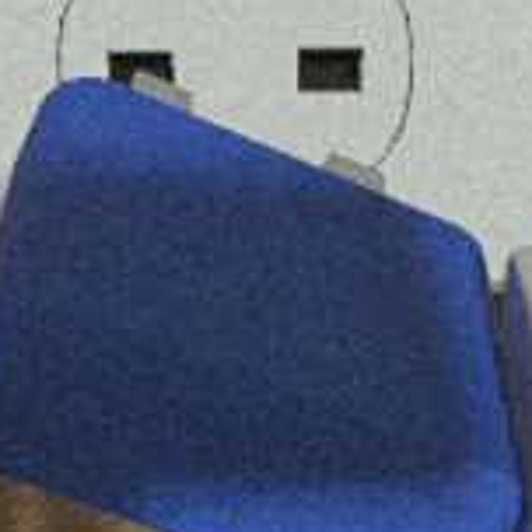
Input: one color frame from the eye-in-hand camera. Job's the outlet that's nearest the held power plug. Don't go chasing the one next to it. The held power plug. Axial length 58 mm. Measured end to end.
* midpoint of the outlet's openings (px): x=235, y=71
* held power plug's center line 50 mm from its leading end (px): x=244, y=430
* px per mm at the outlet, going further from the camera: 8.4
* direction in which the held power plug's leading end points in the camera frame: [0.01, -0.57, 0.82]
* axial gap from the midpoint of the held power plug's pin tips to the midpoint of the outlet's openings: 22.4 mm
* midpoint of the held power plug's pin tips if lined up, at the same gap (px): x=236, y=128
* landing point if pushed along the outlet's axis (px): x=252, y=77
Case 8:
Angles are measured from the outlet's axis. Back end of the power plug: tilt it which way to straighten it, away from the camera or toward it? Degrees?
Toward the camera, 11.1°
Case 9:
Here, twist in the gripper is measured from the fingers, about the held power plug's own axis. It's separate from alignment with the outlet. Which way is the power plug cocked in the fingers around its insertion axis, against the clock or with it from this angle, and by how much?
With the clock, 25.5°
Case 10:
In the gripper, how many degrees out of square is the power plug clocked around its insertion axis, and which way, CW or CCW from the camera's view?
25.5° CW
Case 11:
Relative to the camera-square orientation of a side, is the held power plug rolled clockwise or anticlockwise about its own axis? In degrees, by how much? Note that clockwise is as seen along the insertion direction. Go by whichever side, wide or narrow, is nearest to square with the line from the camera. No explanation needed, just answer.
clockwise, 23.1°
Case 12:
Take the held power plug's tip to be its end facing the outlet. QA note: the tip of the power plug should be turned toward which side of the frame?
Left
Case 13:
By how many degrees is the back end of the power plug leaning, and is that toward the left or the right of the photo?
2.0°, toward the left.
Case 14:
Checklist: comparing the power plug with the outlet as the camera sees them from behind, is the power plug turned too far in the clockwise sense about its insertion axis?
Yes
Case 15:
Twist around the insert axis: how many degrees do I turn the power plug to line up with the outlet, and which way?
25.7°, counterclockwise
